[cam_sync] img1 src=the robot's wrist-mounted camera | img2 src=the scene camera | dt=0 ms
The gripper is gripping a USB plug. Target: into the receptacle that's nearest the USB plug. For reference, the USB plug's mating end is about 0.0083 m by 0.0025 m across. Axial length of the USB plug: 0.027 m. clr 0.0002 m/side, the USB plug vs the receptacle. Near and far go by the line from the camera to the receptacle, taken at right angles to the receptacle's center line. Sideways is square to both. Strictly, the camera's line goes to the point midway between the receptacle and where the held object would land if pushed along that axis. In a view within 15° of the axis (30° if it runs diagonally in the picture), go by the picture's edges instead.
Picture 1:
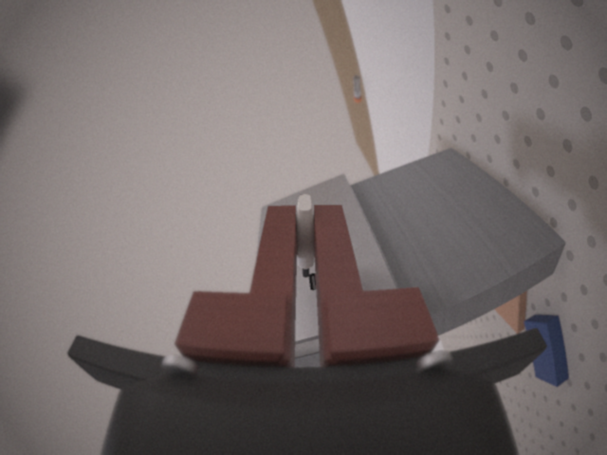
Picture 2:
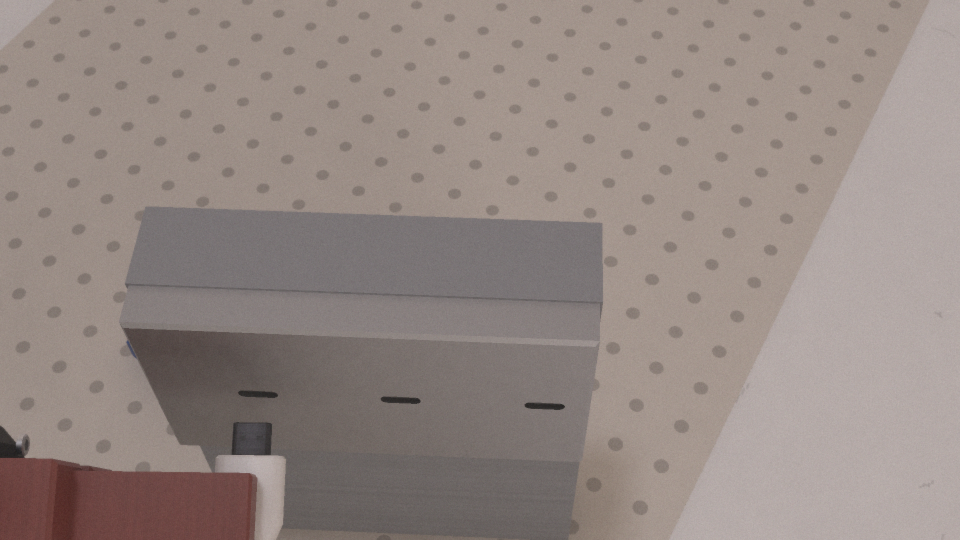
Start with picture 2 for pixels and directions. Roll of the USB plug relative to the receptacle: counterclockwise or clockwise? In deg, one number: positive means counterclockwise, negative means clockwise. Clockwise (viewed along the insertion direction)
-4

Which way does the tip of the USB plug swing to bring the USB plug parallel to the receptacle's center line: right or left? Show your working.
Tip at (252, 422)
10 mm back along its center line: (250, 470)
If it were straight, that would be at (245, 465)
The difference has a component of 6.0 px right
At about 4.81 px/mm, that's 6.0 / 4.81 = 1.2 mm
Its rear end leans asin(1.2 / 10) = 7° that way, so its tip points left
Answer: right

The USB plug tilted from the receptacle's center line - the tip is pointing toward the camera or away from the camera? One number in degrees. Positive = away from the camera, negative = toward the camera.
-21
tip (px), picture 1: (305, 269)
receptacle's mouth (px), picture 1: (312, 281)
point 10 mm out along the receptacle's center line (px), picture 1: (302, 264)
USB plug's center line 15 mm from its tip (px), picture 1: (305, 235)
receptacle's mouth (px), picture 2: (257, 394)
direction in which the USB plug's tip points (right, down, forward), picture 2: [0.01, -0.98, 0.22]
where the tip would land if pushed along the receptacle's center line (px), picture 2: (257, 394)
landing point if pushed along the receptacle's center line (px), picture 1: (313, 281)

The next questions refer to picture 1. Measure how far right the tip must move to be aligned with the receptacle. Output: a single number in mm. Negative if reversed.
0.0
